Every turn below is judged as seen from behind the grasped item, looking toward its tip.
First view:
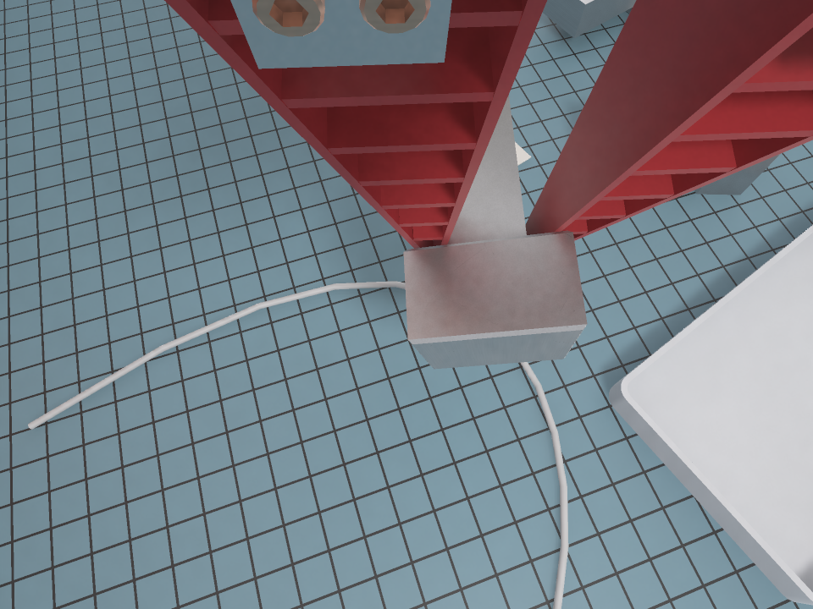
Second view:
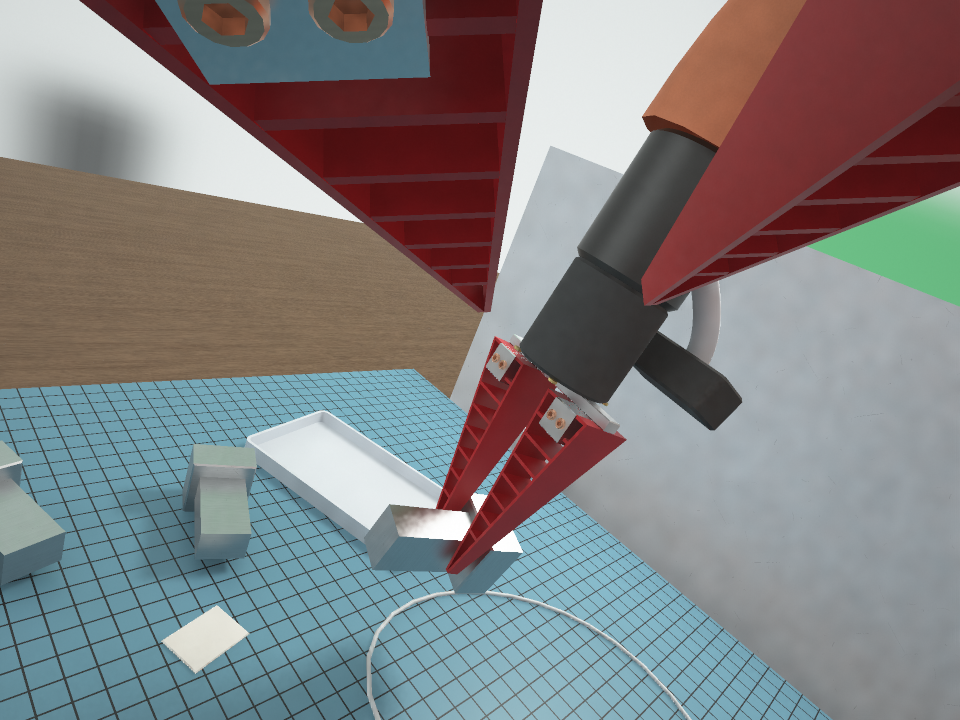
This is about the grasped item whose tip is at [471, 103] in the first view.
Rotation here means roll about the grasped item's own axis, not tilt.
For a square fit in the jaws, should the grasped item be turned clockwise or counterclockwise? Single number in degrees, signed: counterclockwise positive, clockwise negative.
-11
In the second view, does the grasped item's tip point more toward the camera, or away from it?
Toward
